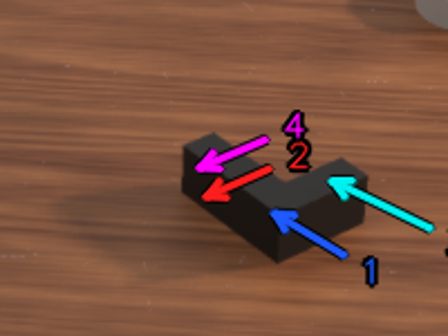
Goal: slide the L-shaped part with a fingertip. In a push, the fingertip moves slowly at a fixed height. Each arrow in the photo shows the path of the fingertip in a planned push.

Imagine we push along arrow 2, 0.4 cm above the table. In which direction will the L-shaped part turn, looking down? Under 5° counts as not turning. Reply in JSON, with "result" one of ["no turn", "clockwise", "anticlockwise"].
{"result": "anticlockwise"}
